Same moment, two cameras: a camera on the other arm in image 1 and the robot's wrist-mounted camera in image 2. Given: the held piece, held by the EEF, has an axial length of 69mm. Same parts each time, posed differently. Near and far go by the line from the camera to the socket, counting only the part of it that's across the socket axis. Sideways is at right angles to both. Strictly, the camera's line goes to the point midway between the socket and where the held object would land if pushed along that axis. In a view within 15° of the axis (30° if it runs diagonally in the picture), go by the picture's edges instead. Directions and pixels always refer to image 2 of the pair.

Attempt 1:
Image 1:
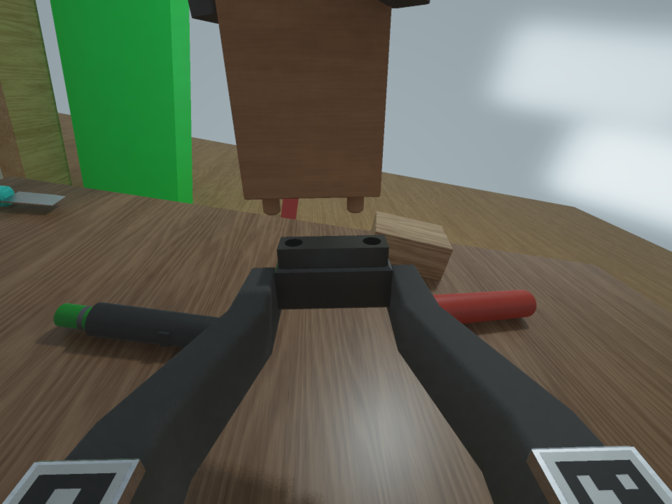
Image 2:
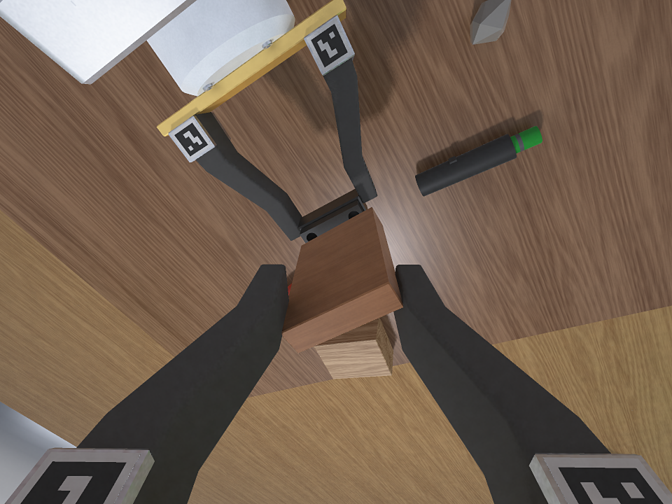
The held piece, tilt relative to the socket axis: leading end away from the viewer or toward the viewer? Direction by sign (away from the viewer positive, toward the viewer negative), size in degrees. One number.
0
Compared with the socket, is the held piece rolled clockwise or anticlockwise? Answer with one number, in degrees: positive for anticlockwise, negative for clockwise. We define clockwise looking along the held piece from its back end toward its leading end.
2
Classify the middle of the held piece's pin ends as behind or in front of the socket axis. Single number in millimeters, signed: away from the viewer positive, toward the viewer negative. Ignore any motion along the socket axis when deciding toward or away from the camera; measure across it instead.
-3.7
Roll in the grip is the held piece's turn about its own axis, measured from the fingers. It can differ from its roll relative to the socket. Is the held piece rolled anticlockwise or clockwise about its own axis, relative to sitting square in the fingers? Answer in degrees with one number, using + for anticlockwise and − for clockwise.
31
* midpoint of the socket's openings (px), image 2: (332, 227)

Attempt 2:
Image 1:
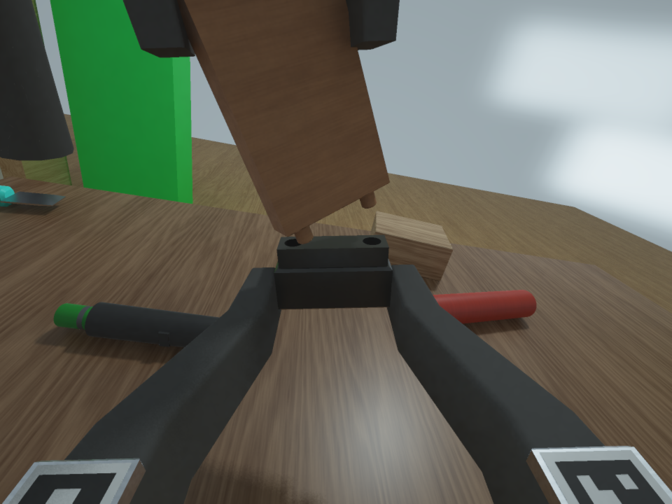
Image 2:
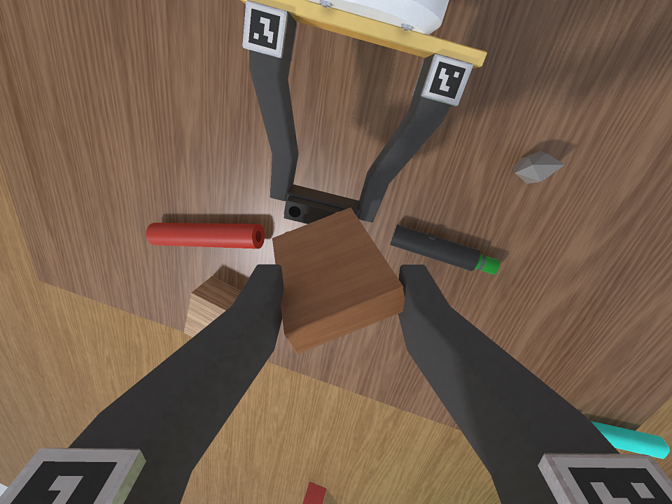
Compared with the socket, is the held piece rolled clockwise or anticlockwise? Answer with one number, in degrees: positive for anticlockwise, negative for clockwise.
31
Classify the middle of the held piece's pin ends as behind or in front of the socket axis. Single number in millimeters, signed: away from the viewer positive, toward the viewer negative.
2.6
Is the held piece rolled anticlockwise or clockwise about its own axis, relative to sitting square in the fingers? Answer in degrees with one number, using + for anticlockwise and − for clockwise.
17
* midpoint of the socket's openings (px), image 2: (319, 218)

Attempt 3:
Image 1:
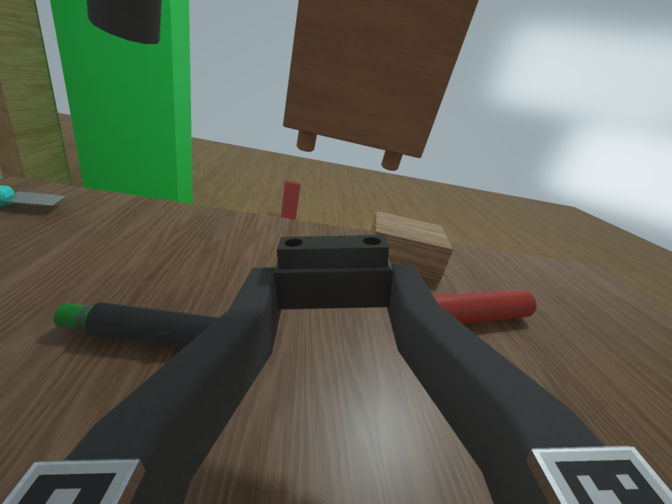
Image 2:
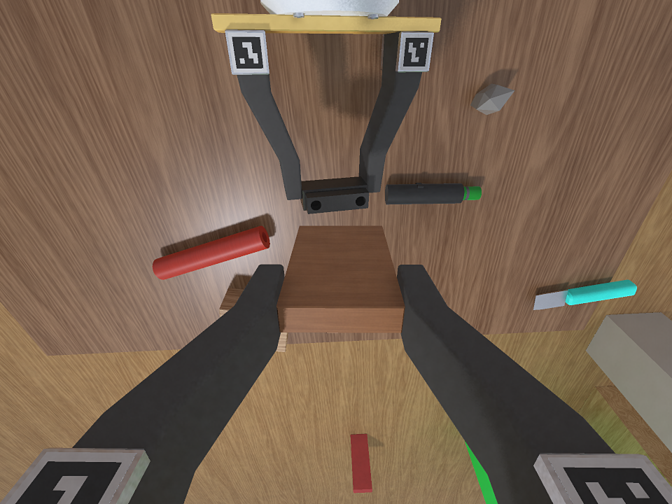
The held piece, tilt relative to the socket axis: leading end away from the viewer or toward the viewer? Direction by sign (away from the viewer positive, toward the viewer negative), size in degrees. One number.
10
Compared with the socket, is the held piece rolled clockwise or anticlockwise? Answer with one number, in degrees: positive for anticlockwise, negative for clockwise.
0
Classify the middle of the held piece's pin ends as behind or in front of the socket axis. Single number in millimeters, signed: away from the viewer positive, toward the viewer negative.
0.2
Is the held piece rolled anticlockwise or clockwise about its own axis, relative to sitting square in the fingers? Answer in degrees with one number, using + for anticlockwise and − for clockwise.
0
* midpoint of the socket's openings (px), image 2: (338, 203)

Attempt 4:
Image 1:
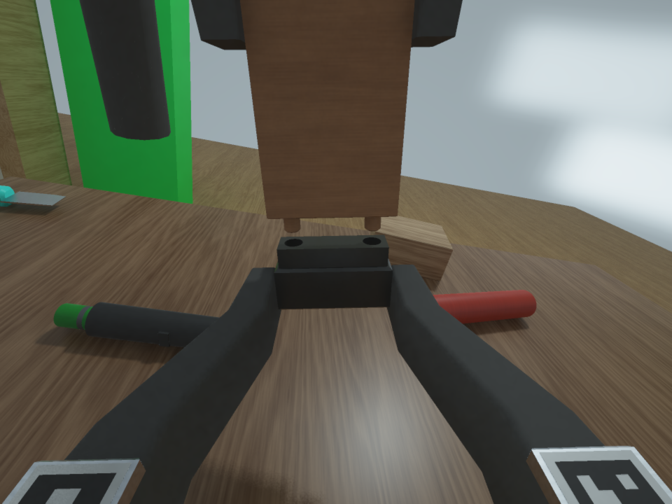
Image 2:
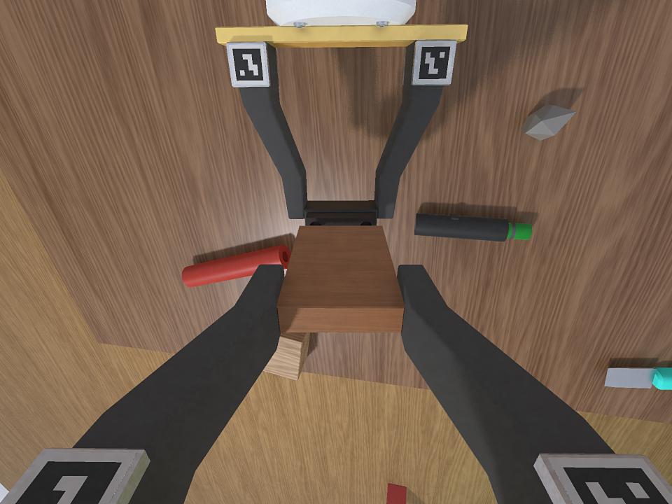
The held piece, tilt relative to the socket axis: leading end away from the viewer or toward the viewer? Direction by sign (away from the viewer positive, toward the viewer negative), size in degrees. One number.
0
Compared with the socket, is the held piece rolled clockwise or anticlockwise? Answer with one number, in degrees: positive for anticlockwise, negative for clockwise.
0
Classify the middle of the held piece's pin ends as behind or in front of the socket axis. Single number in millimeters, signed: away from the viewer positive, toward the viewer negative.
0.0
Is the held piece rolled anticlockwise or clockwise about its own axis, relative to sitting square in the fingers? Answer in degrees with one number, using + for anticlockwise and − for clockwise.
0
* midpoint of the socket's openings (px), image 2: (340, 226)

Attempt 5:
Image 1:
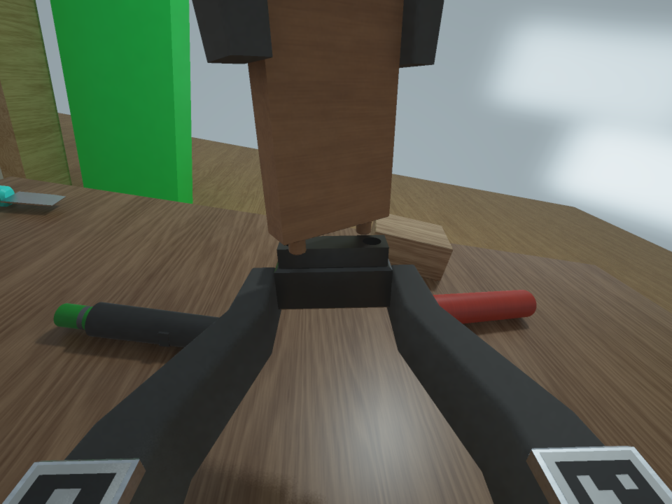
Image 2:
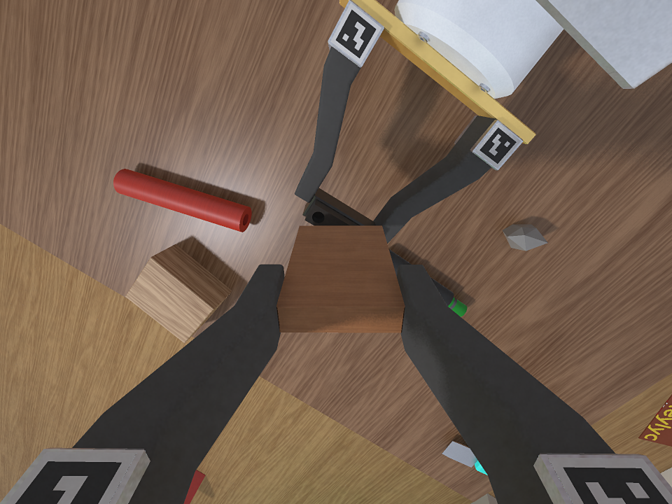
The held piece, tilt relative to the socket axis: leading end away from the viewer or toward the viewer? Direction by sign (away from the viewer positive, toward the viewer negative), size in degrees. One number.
0
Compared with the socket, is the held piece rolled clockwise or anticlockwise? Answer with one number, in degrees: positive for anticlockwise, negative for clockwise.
33
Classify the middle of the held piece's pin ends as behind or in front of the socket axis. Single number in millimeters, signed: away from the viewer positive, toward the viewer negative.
-0.1
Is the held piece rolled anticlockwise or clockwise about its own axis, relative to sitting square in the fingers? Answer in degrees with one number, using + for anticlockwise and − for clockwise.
0
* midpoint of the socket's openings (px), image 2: (340, 230)

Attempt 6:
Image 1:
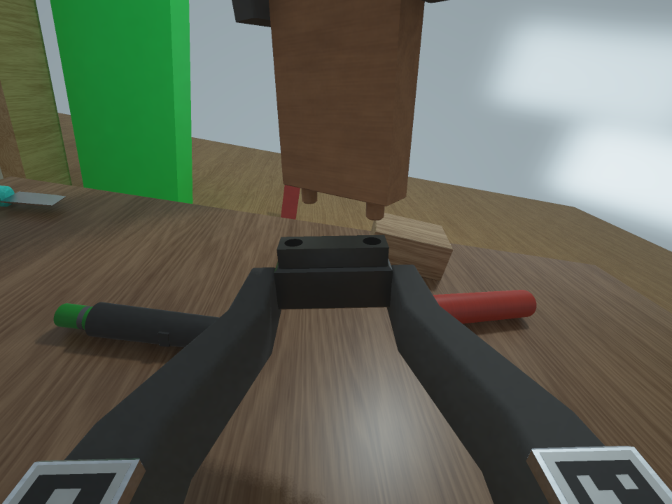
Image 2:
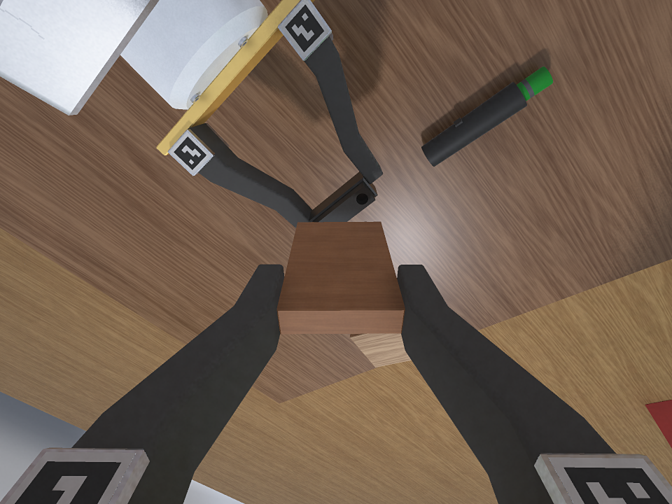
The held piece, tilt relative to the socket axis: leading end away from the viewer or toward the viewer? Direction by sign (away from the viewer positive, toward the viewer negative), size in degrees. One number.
-1
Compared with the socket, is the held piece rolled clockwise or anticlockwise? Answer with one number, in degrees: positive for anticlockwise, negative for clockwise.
-40
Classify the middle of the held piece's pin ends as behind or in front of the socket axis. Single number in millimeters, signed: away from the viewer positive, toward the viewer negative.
1.6
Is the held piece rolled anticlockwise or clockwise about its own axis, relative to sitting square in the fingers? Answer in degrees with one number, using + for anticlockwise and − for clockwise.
0
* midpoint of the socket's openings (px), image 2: (342, 214)
